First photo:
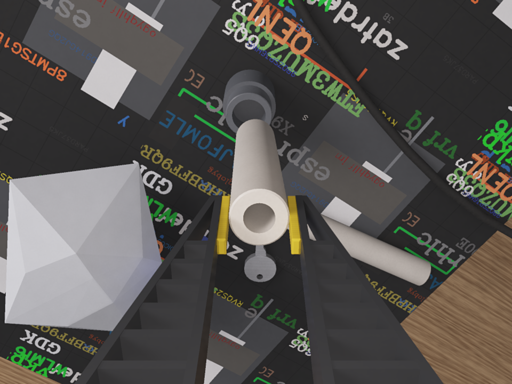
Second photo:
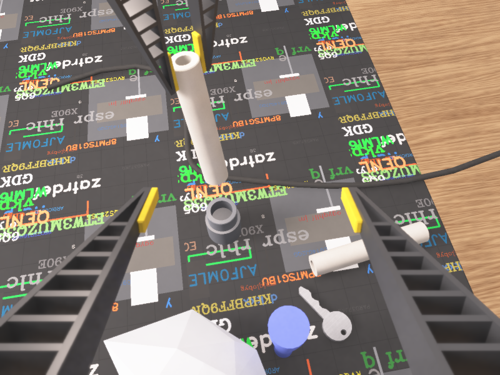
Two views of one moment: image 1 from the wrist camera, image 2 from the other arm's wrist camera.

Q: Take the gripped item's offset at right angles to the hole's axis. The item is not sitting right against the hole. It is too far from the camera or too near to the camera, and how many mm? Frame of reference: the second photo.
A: Too far from the camera, by 5.5 mm.
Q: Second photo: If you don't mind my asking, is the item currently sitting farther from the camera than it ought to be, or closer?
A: farther
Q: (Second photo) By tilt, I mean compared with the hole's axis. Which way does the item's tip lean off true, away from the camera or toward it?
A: Toward
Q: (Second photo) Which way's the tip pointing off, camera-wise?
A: Toward the camera.
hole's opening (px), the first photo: (248, 115)
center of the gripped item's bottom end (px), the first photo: (255, 138)
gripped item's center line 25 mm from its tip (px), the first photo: (256, 153)
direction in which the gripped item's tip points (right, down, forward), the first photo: [-0.02, -0.33, 0.94]
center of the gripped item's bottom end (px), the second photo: (216, 175)
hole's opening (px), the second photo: (221, 210)
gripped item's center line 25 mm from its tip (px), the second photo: (208, 150)
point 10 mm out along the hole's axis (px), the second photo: (220, 203)
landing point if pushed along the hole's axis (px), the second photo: (220, 203)
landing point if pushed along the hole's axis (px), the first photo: (255, 107)
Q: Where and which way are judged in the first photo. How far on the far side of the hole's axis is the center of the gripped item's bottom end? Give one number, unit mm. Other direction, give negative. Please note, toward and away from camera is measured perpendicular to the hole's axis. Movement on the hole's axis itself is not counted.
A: -4.5
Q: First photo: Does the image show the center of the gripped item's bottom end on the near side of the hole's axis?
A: yes
